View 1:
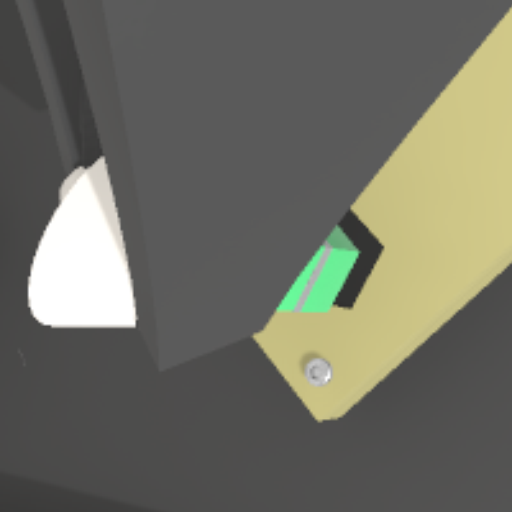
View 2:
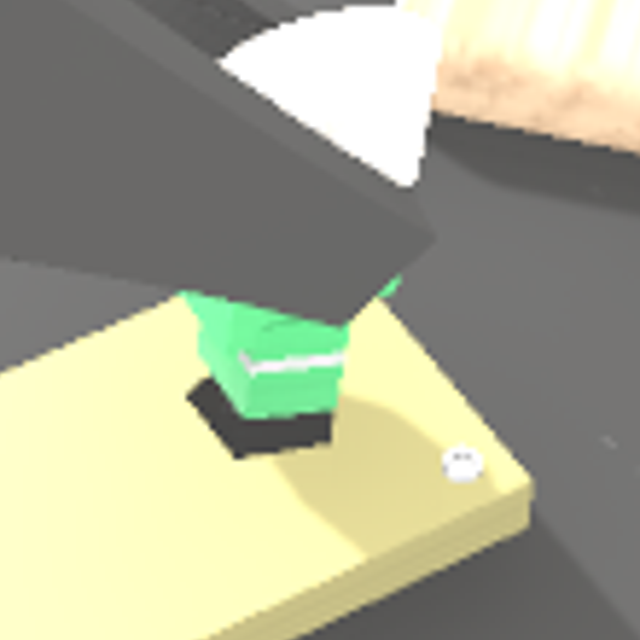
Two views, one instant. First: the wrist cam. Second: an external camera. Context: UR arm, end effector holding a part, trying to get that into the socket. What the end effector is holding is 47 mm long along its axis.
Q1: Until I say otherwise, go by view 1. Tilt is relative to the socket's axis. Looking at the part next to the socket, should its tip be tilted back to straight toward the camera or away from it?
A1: Its tip should be tilted back away from the camera.
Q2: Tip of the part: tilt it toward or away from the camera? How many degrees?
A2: Away, 4°
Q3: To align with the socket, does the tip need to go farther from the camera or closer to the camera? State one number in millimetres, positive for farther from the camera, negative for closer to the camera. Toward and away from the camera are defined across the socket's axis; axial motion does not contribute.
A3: -1
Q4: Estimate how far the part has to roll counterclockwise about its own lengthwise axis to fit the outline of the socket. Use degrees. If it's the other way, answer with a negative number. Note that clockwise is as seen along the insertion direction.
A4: 1
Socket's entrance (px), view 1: (329, 256)
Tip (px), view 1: (310, 260)
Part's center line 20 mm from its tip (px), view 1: (231, 251)
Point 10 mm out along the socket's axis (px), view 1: (298, 252)
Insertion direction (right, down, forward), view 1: [0.63, -0.02, 0.77]
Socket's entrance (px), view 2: (267, 401)
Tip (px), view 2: (275, 367)
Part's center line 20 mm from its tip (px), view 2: (293, 245)
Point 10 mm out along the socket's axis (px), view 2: (269, 340)
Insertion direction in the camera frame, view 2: [-0.04, 0.66, 0.75]
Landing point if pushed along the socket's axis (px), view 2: (274, 396)
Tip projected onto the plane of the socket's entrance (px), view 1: (325, 262)
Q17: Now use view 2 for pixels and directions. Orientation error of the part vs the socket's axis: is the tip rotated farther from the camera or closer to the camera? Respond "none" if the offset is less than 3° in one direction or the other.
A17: none
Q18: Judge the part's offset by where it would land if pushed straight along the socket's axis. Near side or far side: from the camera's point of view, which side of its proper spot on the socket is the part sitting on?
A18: Far side
